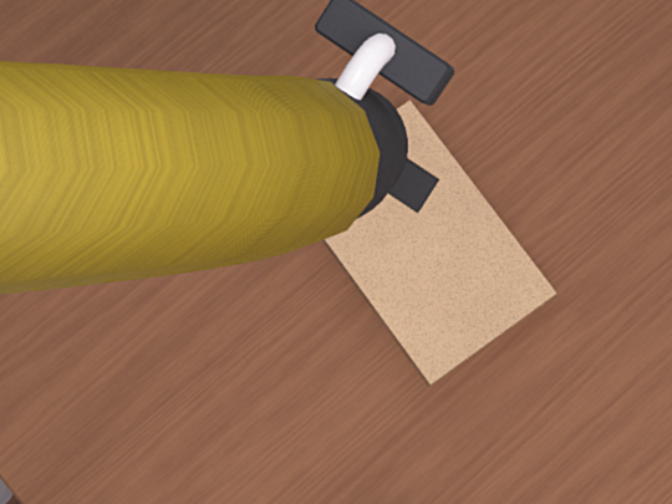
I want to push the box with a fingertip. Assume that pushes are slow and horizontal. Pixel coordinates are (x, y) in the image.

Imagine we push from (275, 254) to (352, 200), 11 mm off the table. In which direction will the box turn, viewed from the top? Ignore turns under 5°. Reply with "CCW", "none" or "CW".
CW
